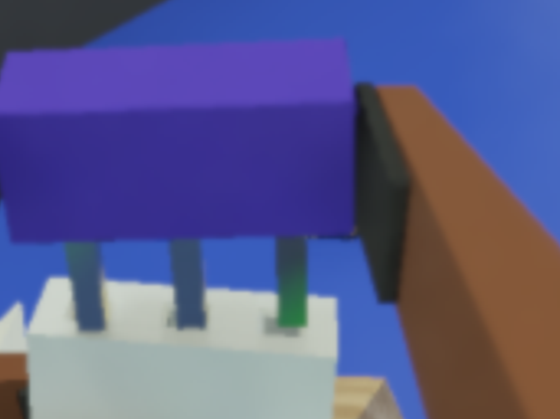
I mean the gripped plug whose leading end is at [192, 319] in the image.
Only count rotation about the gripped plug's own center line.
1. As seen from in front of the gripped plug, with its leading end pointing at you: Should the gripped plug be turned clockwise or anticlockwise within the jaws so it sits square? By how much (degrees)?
2 deg clockwise
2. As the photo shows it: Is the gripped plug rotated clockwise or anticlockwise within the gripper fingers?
Clockwise
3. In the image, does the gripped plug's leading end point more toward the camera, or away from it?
Away
